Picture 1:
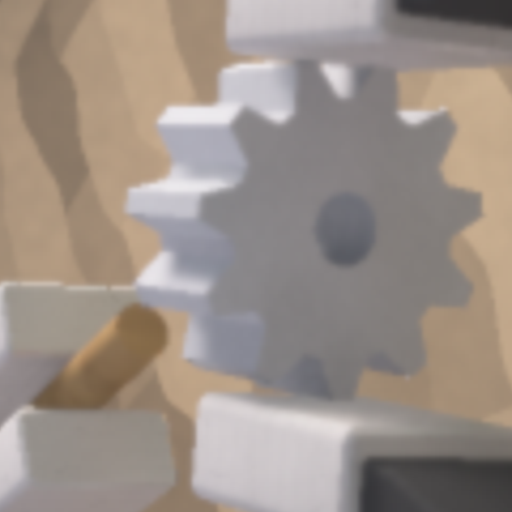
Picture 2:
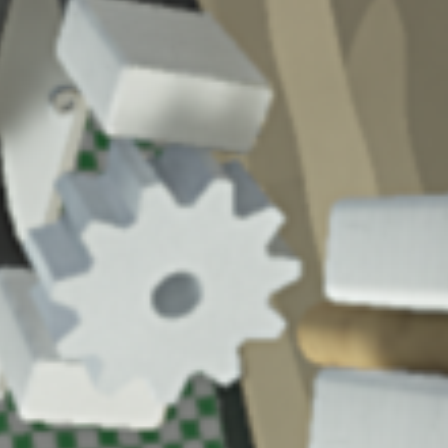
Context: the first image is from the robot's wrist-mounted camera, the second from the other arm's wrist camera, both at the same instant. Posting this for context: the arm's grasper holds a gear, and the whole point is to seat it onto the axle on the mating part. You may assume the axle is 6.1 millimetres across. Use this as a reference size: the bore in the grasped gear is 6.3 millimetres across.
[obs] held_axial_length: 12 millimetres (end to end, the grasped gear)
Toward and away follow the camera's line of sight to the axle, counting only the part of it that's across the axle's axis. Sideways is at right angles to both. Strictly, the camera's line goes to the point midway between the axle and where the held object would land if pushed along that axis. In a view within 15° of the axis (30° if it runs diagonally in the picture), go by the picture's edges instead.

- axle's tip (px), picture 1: (142, 330)
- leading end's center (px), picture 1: (267, 223)
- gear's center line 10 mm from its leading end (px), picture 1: (331, 228)
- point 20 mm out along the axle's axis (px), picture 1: (232, 244)
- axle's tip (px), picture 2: (324, 332)
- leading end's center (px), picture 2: (177, 295)
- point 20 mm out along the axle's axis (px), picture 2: (228, 323)
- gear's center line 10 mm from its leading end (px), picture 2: (150, 251)
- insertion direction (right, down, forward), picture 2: [0.44, 0.04, -0.90]
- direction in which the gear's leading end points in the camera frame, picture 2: [0.31, 0.52, -0.80]
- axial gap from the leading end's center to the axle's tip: 29.2 mm
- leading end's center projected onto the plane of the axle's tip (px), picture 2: (311, 303)
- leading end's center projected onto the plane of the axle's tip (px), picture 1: (131, 353)
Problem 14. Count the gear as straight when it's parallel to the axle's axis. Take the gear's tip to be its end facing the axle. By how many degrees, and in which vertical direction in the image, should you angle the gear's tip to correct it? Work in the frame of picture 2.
29° up
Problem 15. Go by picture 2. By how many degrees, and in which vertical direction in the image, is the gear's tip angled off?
29° down
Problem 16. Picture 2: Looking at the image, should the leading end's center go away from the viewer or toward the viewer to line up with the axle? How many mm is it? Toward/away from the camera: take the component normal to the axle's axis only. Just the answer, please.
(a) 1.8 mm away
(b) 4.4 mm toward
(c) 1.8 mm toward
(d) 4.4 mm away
a
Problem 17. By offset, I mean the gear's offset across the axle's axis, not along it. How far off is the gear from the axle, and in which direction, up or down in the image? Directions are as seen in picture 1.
0.9 mm down
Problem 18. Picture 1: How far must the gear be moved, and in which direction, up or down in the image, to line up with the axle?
0.9 mm up
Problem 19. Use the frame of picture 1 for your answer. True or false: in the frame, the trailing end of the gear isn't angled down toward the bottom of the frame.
False
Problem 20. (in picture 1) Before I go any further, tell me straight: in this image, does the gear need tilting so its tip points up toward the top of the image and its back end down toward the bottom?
No
